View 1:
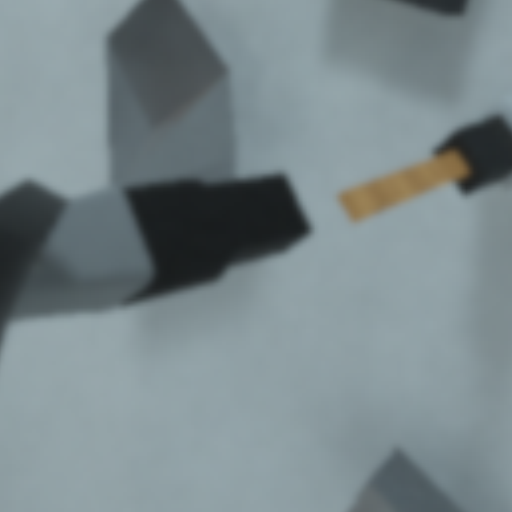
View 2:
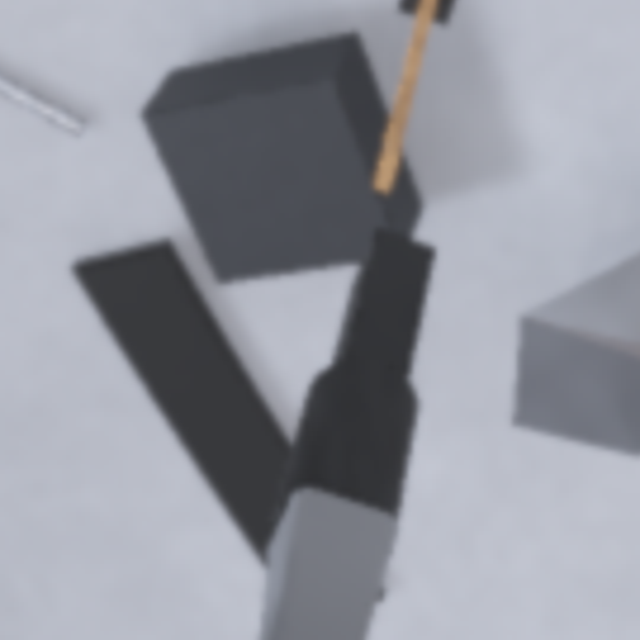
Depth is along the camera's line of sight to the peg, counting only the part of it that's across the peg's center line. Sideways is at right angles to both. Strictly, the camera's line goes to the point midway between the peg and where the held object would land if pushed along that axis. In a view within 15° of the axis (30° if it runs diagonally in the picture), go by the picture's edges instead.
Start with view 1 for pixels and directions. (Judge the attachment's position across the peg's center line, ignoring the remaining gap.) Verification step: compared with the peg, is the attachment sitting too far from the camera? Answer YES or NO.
YES
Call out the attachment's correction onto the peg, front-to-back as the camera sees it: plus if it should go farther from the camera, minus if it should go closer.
-4.9 mm
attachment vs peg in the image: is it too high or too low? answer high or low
high
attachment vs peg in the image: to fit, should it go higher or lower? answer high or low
low
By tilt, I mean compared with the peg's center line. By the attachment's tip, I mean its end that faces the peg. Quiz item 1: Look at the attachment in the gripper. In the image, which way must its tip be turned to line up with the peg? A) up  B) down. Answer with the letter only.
A
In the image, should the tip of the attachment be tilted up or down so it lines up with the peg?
up
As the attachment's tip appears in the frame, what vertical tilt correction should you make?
Tip tilted up
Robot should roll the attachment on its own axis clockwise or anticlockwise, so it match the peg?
anticlockwise
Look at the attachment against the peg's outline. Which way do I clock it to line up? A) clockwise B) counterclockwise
B
